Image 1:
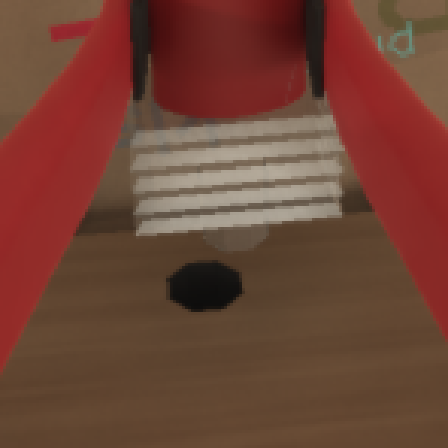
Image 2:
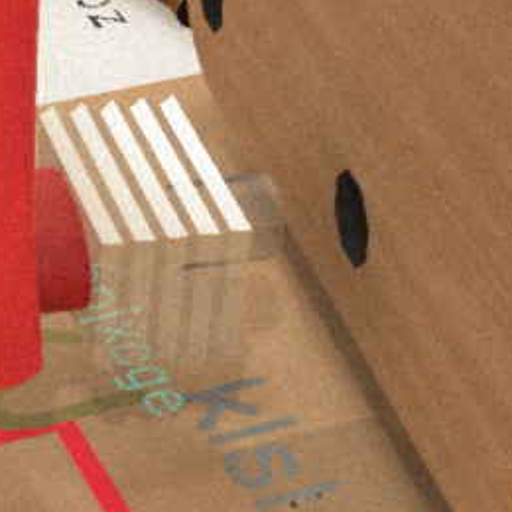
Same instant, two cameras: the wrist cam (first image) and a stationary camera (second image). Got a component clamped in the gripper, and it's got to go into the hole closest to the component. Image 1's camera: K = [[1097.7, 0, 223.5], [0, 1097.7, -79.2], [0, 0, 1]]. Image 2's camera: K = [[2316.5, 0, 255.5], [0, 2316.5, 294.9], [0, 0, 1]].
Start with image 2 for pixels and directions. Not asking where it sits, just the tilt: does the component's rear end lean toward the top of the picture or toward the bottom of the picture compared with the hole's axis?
Up

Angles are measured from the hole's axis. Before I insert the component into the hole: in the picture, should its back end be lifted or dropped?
Dropped

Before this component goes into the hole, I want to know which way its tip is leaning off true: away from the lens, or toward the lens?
Away from the lens

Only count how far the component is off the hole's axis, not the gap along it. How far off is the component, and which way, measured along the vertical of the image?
1.4 mm toward the top

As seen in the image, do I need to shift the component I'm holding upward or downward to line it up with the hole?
downward

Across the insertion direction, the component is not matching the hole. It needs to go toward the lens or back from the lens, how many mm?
Toward the lens, 4.0 mm.

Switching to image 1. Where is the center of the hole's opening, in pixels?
(204, 285)

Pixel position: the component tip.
(234, 230)

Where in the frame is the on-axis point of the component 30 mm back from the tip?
(227, 20)

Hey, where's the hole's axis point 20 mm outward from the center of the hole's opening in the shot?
(200, 147)

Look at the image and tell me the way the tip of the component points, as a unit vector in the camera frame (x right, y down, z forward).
[0.03, 0.91, 0.41]

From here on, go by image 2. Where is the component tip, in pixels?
(269, 216)

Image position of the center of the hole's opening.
(351, 218)

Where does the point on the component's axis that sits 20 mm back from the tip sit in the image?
(72, 236)

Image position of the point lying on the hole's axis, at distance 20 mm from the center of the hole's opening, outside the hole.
(152, 248)

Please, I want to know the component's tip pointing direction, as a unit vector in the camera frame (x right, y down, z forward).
[0.94, -0.11, 0.32]

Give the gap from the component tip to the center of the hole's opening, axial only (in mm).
7.0 mm

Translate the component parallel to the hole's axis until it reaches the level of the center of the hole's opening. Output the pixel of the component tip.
(336, 206)

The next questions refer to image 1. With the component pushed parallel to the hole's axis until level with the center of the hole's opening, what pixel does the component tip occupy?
(235, 276)
